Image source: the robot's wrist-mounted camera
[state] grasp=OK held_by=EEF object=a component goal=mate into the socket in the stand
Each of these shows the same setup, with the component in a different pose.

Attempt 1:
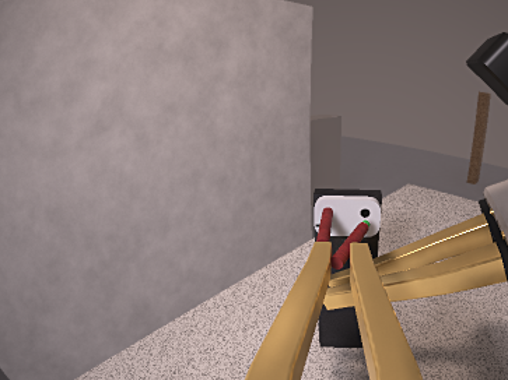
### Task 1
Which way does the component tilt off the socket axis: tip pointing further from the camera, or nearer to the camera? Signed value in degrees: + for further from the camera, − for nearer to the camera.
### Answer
3
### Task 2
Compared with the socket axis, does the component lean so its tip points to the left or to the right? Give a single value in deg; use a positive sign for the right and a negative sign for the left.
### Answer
19
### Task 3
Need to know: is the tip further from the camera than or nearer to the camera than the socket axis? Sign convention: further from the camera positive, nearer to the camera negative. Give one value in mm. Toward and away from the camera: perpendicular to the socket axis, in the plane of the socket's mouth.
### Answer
2.1
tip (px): (366, 223)
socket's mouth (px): (365, 213)
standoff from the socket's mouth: 12.9 mm

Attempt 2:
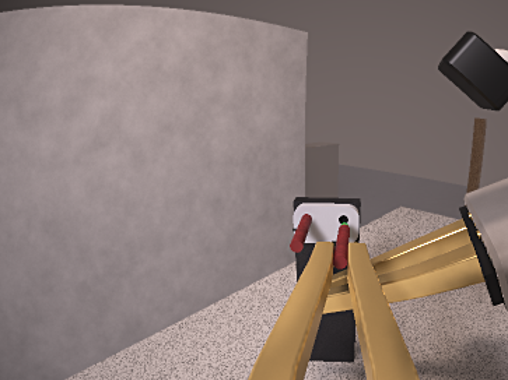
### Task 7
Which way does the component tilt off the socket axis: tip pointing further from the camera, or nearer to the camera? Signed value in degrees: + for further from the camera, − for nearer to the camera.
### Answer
0
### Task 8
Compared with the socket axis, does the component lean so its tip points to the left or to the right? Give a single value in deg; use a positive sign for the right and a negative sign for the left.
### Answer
2
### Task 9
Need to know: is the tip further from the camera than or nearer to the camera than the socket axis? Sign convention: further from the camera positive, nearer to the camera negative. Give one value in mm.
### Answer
0.8
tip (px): (344, 226)
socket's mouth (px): (343, 219)
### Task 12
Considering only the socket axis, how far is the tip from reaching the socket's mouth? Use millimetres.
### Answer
Unclear from this far: probably 0 to 16 mm. A closer look would help.

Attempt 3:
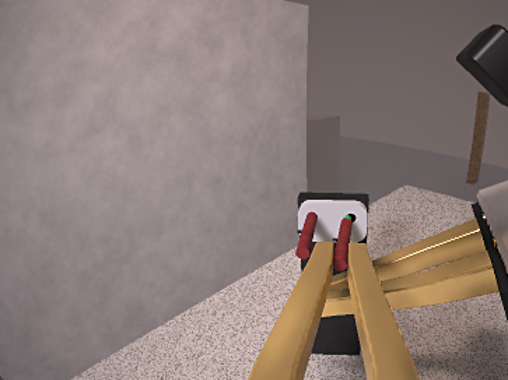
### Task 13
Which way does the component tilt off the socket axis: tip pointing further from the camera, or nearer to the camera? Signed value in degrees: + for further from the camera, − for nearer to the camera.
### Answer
-2
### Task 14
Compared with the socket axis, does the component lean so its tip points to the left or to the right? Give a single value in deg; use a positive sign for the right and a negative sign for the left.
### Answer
4
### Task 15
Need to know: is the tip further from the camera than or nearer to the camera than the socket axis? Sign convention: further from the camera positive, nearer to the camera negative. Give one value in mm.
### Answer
0.4
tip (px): (347, 218)
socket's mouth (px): (350, 218)
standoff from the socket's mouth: 0.4 mm

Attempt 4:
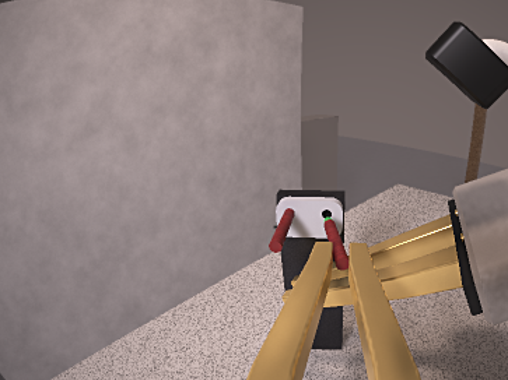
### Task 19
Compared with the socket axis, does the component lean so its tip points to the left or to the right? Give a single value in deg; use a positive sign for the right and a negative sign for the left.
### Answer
-12
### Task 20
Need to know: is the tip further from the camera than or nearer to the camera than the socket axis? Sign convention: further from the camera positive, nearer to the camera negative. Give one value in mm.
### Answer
0.7
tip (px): (328, 220)
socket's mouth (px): (326, 214)
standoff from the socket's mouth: 8.2 mm

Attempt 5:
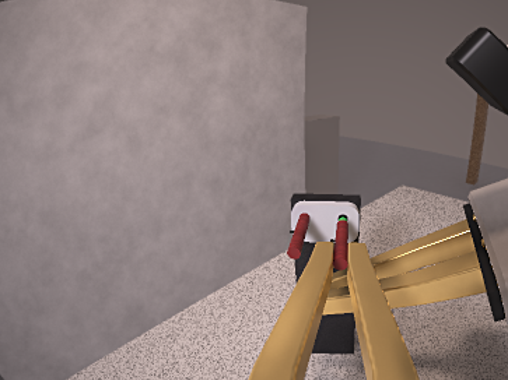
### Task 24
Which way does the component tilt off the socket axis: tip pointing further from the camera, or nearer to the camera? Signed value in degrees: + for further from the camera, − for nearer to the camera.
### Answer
0
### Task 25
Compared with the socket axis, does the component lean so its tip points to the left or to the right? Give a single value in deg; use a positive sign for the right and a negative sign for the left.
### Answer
0
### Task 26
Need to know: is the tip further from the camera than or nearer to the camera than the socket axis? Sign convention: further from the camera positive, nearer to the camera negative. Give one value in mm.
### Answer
0.0
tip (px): (342, 221)
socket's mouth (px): (342, 218)
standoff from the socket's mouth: 3.3 mm
